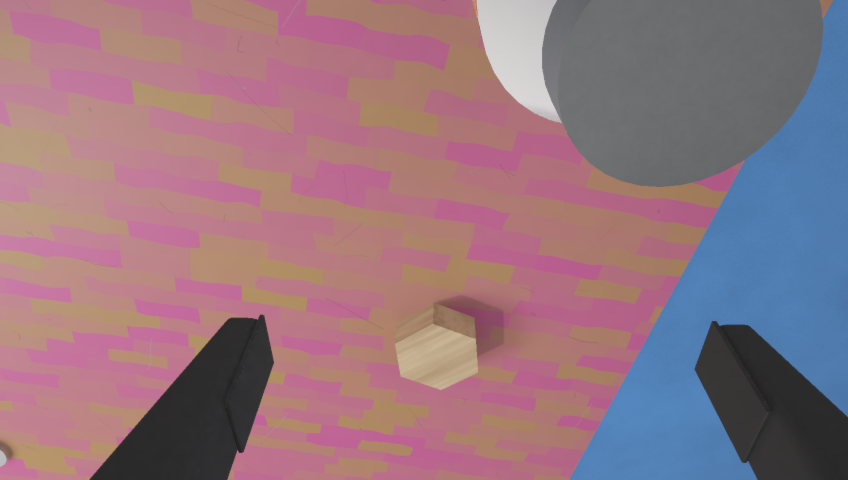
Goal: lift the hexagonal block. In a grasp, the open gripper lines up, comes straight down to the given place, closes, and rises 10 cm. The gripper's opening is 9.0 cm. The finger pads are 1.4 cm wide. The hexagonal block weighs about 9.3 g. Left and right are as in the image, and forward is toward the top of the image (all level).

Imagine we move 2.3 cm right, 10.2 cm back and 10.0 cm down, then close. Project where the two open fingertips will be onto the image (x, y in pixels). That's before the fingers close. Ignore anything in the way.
(409, 352) and (607, 355)

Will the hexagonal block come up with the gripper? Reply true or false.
false
